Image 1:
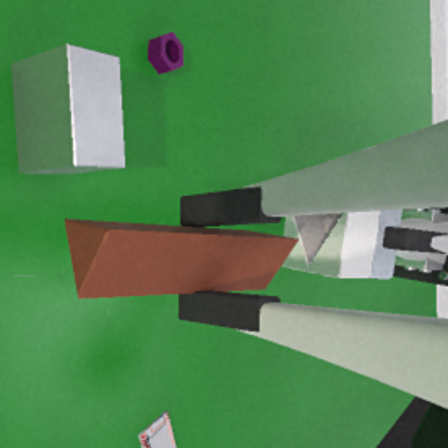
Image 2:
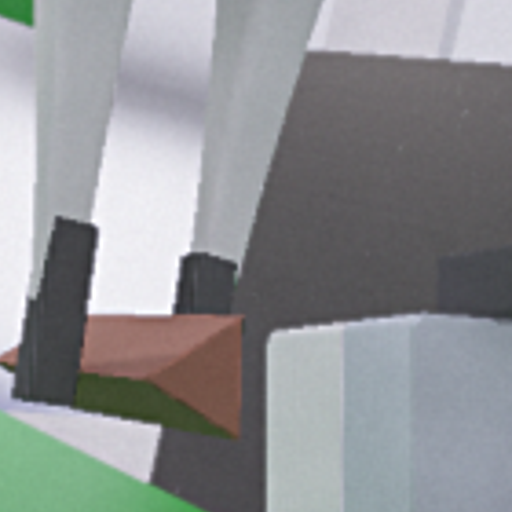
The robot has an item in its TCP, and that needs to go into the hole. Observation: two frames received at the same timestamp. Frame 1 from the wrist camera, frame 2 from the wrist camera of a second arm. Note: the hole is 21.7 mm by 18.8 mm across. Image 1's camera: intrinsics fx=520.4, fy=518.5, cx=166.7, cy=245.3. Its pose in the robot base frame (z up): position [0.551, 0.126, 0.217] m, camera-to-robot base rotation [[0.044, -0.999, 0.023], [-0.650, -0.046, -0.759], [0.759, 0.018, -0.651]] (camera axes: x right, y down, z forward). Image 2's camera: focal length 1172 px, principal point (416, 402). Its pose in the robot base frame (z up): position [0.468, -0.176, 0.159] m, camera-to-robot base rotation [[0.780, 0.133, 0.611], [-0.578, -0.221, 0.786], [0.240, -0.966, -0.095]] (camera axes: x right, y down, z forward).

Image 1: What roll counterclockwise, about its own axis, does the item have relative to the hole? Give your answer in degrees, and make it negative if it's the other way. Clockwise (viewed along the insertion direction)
-2
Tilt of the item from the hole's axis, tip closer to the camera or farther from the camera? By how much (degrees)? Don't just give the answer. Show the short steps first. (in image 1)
If it were straight, the item would be seen about 43° from end-on
It's seen about 38° from end-on
Its rear end leans 43 - 38 = 5° closer to the camera, so its tip points farther from the camera
Answer: farther, 5°
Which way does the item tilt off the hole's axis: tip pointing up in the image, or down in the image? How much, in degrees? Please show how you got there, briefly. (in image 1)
Tip at (271, 253)
50 mm back along its center line: (140, 250)
If it were straight, that would be at (130, 244)
The difference has a component of 4.1 px down in the image
At about 4.06 px/mm, that's 4.1 / 4.06 = 1.0 mm
Its rear end leans asin(1.0 / 50) = 1° that way, so its tip points up in the image
Answer: up, 1°
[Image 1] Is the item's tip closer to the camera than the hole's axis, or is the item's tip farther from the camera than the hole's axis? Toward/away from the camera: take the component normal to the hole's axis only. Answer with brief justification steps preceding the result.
Image 1: tip at (271, 253), hole at (312, 229)
Image 2: tip at (210, 379), hole at (359, 431)
Let g be the gap along the axis, d the offset away from image 1's camera, and s the offset downward in image 1
s ≈ 8.8 mm
In image 1 it looks 11.3 mm out along the axis: 0.63 g + 0.78 d - 0.03 s = 11.3
In image 2 it looks -8.0 mm across the axis (down is positive): 1.0 d - 0.05 s = -8.0
Solving: g = 27.7 mm, d = -7.6 mm
Answer: closer
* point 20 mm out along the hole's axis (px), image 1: (272, 224)
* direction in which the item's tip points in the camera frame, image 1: [0.76, 0.02, 0.65]
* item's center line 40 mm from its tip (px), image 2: (101, 367)
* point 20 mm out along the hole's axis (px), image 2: (283, 431)
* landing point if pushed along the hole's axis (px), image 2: (308, 372)
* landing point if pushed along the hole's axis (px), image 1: (328, 256)
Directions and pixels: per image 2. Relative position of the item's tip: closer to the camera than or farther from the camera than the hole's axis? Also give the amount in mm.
closer, 8.1 mm
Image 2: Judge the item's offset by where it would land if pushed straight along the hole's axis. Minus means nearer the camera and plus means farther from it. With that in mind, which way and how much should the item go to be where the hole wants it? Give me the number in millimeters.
+8.1 mm
